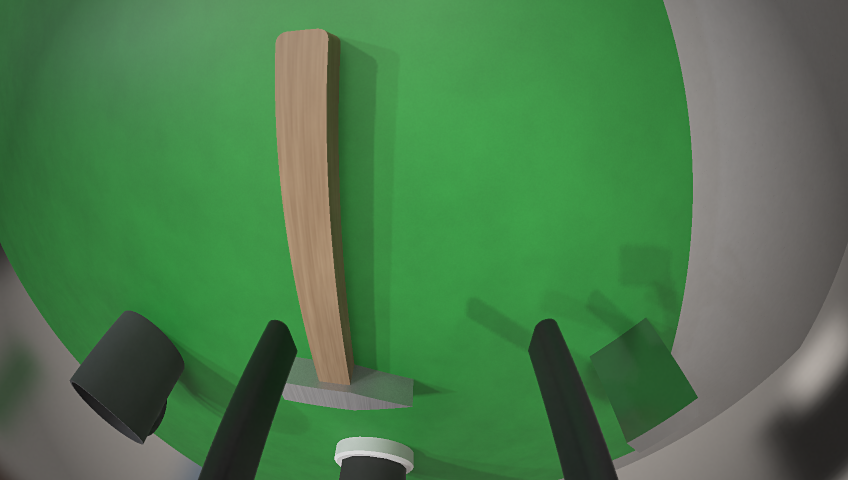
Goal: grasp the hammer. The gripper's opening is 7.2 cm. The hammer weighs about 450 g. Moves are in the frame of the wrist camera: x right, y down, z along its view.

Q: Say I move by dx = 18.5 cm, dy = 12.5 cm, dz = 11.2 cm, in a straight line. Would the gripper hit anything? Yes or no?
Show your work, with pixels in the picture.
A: Path of the gripper's tip: (409, 342) to (630, 416)
Height above the table: 8.2 cm to 4.4 cm
After 15.1 cm, a finger hits the solid steel block at (653, 428).
Answer: Yes
